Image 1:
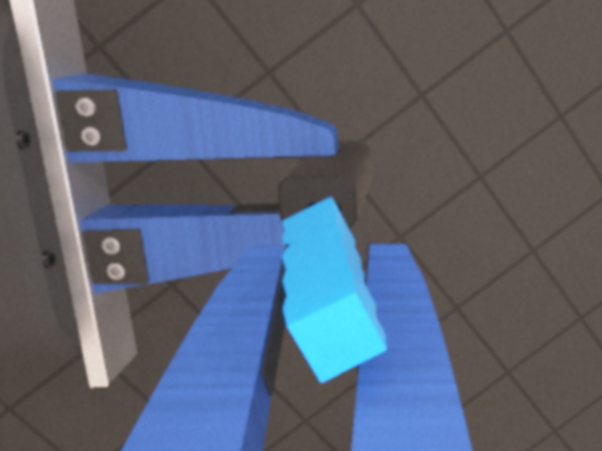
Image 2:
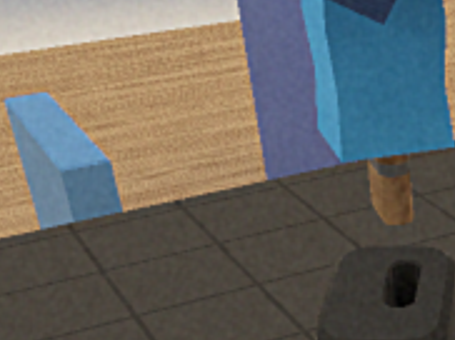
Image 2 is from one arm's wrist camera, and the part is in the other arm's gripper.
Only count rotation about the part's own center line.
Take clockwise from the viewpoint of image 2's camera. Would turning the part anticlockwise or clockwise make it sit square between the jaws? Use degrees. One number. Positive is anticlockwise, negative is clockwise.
-23
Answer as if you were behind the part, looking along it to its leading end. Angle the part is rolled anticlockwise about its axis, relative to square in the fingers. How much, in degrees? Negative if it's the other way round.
+23
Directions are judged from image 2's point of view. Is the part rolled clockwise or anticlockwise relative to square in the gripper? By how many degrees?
23° anticlockwise
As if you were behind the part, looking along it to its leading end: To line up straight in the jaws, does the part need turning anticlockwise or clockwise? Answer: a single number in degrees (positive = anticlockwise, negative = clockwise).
-23
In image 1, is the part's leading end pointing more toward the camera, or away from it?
Away
